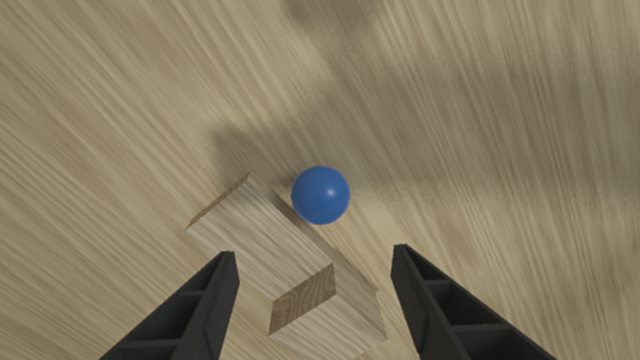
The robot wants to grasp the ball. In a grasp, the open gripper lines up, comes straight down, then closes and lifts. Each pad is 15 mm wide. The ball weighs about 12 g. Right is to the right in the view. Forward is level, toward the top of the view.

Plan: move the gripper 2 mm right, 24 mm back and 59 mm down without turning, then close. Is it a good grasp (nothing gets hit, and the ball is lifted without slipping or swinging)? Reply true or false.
false

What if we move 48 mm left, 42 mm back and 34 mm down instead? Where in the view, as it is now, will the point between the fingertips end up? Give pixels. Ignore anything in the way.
[224, 281]

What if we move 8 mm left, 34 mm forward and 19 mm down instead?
[291, 159]
